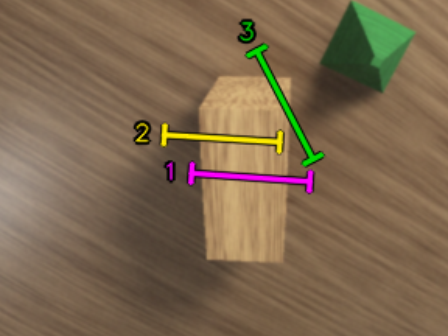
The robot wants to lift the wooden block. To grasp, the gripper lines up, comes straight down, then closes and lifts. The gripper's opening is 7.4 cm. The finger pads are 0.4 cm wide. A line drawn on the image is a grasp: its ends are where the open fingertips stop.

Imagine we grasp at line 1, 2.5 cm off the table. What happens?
It's held firmly, and lifts cleanly.
